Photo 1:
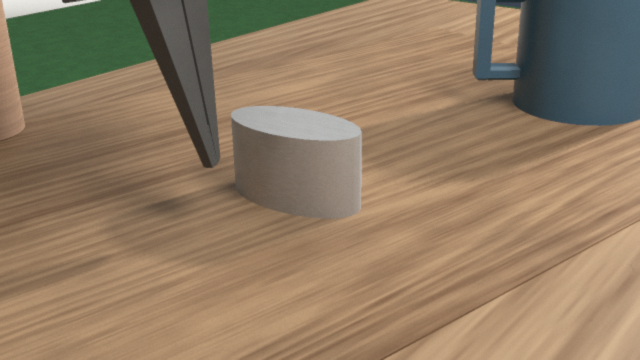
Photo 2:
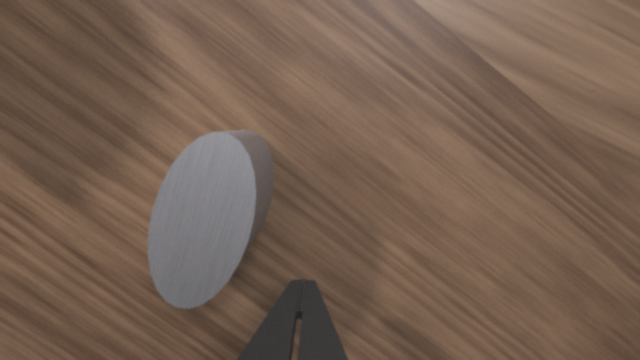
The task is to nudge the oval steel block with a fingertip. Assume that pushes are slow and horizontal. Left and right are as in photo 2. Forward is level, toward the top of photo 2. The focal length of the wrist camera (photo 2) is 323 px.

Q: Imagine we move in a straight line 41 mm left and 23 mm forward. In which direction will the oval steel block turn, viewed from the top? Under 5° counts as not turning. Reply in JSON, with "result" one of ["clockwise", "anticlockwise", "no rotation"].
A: {"result": "clockwise"}
